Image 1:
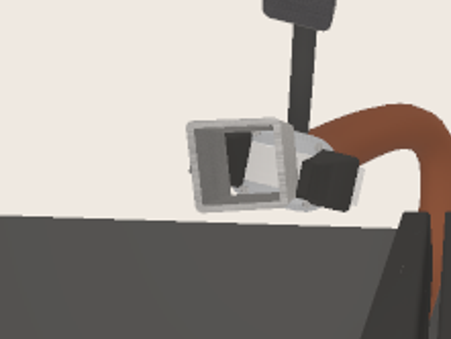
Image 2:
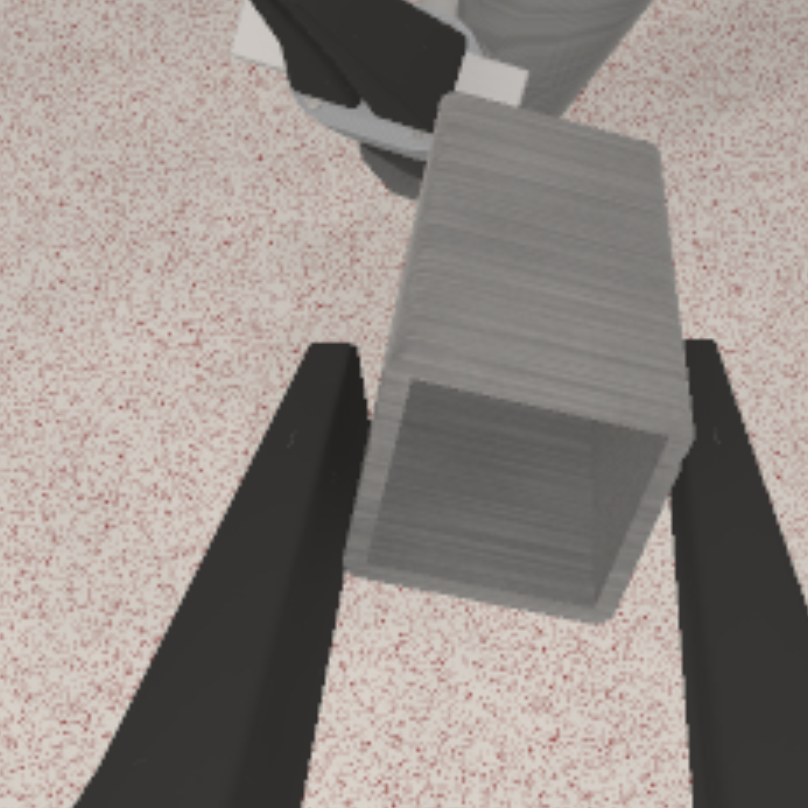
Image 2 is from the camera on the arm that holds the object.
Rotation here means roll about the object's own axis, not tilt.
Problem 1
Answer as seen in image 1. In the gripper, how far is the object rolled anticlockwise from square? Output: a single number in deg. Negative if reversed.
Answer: +17
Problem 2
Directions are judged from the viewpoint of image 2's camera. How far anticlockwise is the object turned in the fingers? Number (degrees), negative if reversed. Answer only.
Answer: -17
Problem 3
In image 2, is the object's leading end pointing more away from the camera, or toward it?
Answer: away
